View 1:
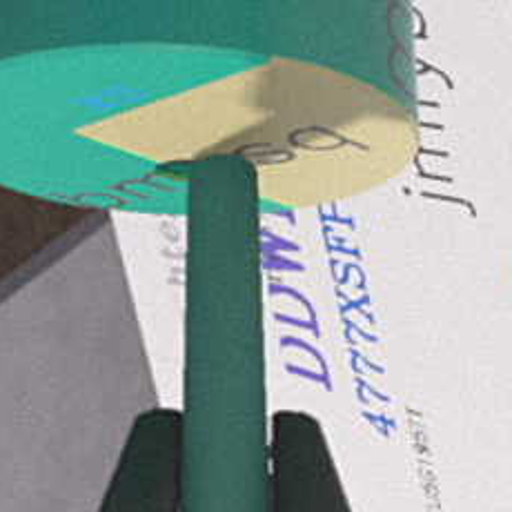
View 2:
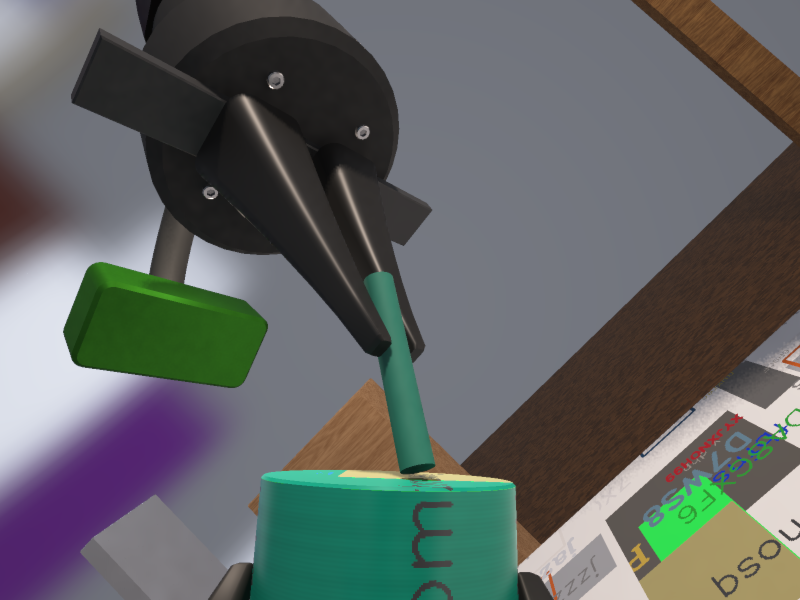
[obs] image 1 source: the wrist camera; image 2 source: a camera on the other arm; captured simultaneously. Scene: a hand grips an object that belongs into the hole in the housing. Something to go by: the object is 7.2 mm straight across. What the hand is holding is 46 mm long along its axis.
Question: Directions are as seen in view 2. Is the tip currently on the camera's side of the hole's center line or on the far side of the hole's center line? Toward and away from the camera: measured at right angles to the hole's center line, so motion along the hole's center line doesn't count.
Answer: far side

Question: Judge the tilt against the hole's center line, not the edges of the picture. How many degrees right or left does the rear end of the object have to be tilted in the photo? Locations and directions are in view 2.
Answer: 13.3° right.

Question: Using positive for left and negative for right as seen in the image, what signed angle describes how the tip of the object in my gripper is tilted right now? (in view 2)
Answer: -13.3°

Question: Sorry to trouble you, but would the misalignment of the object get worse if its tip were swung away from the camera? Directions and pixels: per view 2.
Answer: No

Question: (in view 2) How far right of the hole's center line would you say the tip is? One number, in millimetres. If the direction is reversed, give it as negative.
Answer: -0.6

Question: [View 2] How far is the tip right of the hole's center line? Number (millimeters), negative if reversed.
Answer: -0.6
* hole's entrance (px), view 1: (191, 171)
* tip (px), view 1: (222, 176)
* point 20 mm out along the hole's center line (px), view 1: (181, 375)
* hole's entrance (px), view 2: (420, 479)
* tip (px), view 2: (417, 469)
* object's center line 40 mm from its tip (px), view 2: (382, 299)
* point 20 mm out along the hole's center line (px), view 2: (422, 373)
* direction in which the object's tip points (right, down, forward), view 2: [0.19, 0.85, -0.50]
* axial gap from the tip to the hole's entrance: 1.6 mm
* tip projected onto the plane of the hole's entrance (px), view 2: (417, 477)
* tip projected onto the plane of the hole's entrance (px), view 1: (222, 160)

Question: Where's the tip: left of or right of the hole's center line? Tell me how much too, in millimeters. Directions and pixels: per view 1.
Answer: right, 3.2 mm

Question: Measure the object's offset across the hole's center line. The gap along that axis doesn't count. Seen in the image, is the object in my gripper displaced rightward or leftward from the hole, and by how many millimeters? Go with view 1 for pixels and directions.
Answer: Rightward, 3.2 mm
